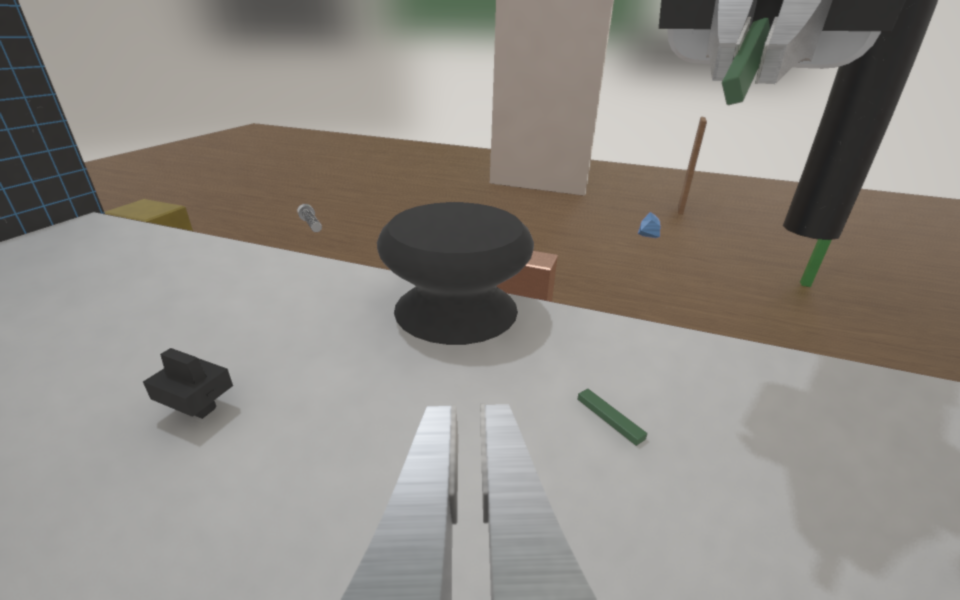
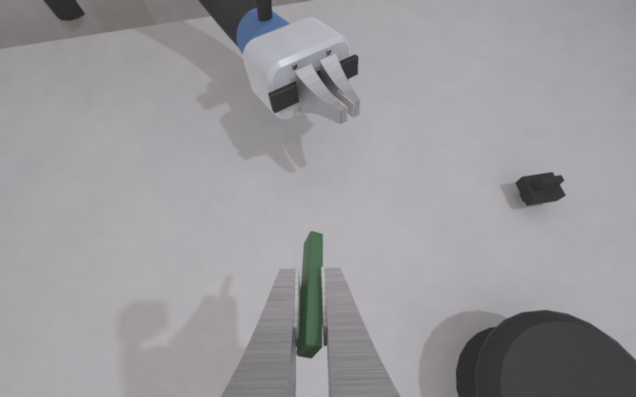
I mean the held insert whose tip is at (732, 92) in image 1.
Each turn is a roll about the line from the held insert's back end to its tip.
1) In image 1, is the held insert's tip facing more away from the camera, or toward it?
toward
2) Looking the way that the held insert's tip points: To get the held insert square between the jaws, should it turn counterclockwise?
yes
